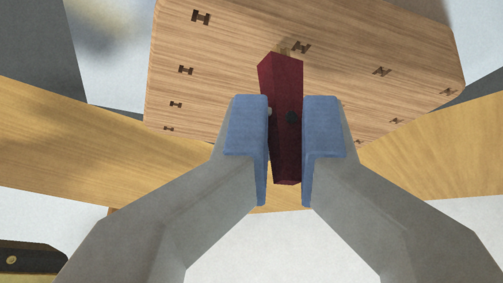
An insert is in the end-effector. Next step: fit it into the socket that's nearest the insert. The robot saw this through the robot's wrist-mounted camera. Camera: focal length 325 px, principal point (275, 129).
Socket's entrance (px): (300, 47)
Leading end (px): (278, 49)
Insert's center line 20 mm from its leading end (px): (282, 105)
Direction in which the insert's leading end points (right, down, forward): [-0.05, -0.92, 0.38]
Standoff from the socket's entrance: 3 mm
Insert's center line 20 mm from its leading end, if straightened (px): (277, 104)
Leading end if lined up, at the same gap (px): (300, 55)
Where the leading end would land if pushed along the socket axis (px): (279, 41)
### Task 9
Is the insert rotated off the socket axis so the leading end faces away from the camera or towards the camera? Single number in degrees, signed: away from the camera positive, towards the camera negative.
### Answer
-2
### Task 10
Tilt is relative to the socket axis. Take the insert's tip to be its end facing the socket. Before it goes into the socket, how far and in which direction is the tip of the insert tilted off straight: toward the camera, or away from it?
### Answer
2° toward the camera
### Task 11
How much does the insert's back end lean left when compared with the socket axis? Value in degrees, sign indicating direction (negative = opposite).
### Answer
-5
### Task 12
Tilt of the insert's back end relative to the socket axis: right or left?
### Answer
Right
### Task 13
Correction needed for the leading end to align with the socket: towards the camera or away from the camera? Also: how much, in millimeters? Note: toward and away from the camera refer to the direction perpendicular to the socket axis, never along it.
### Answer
3 mm away
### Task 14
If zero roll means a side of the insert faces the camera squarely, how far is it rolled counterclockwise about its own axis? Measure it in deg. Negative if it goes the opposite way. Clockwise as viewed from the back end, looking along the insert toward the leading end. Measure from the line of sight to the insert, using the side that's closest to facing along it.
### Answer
-34
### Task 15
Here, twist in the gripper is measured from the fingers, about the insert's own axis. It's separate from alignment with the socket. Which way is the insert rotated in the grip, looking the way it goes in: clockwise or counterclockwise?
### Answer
clockwise
